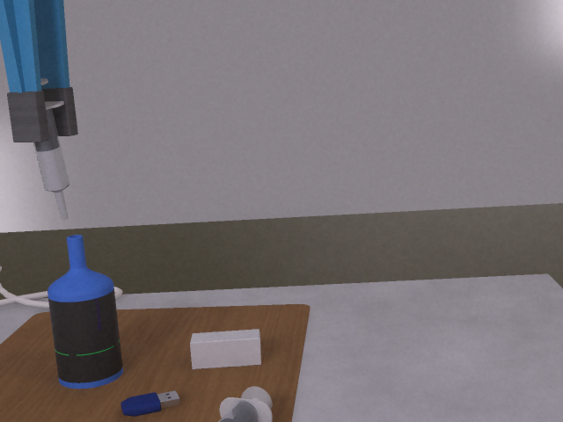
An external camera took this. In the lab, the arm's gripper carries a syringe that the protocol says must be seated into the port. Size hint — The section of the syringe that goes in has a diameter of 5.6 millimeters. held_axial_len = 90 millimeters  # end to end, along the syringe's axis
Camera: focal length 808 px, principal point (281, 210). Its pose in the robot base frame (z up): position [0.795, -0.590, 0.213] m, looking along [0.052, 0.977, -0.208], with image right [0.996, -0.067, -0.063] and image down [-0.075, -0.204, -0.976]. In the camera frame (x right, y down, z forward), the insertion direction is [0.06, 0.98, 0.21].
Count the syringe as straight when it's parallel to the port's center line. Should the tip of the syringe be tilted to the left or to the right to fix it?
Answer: The tip should be tilted to the left.

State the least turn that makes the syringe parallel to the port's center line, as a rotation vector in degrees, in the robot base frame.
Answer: [-9, 4, 0]

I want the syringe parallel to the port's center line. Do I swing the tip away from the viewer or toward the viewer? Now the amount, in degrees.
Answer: 7.4 degrees toward

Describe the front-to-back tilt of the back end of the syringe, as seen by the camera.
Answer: Leaning toward the camera

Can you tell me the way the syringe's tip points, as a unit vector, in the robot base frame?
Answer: [0.08, 0.15, -0.99]

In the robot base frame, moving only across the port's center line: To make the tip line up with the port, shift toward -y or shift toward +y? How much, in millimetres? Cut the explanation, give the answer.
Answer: 1.9 mm -y

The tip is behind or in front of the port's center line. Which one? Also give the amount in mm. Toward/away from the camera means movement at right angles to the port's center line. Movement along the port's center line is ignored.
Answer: Hard to tell from this view: somewhere between 1.0 mm in front and 12.0 mm behind. A closer look or another angle would help.
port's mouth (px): (74, 236)
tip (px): (65, 218)
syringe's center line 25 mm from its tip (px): (56, 182)
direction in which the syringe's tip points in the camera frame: [0.13, 0.93, 0.35]
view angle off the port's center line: 77.5 degrees
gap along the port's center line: 11.8 mm
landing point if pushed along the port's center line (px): (67, 236)
